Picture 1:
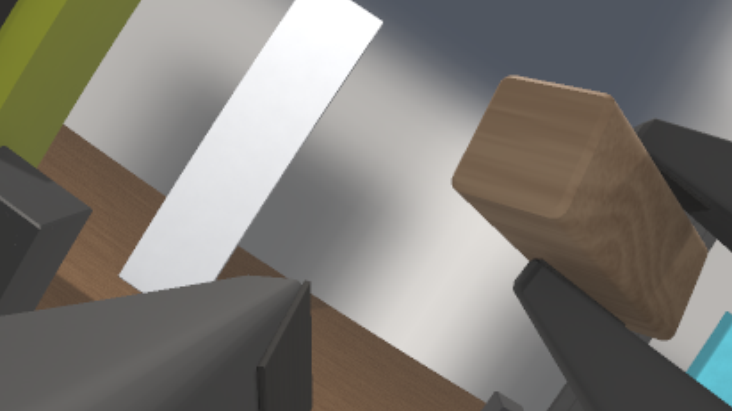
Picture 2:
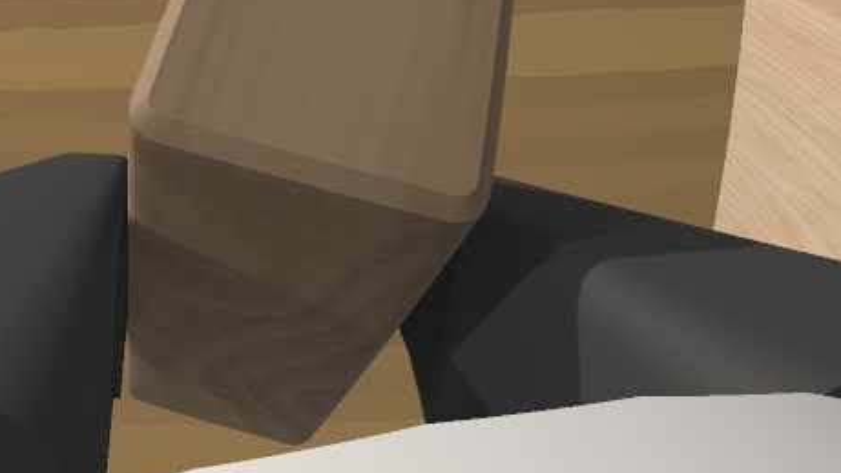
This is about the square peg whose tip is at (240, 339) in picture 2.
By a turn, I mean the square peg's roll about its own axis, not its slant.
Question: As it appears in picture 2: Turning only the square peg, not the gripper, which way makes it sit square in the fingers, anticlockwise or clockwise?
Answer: Anticlockwise
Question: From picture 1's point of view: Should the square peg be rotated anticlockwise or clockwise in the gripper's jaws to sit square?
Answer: Clockwise
